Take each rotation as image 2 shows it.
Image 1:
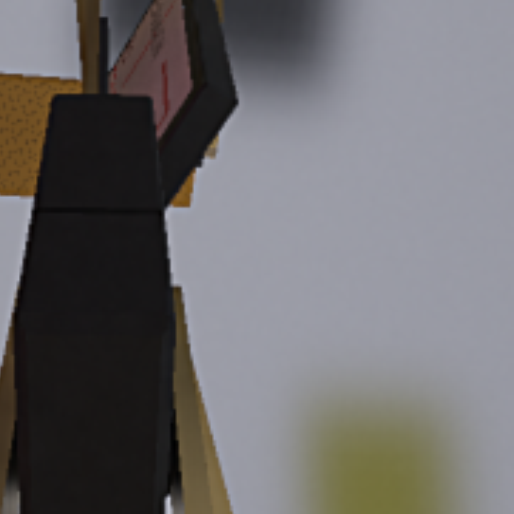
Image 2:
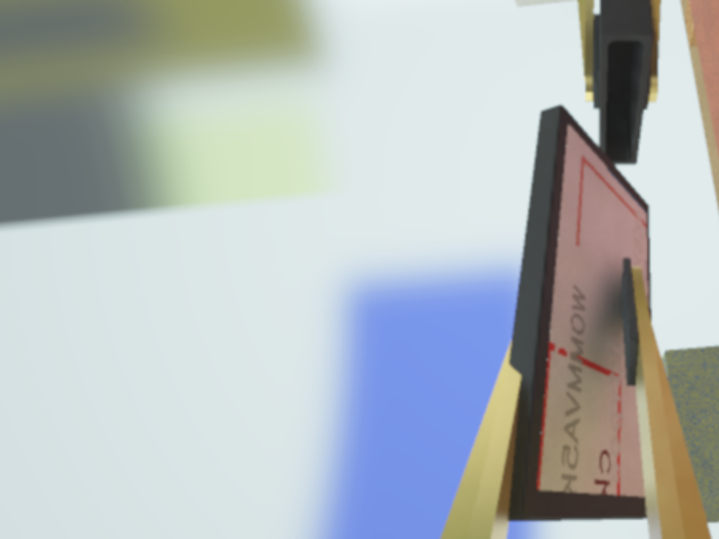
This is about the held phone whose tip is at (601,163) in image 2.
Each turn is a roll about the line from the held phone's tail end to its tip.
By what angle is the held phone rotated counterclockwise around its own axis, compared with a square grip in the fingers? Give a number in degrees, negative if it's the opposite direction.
29
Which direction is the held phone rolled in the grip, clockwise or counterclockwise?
Counterclockwise
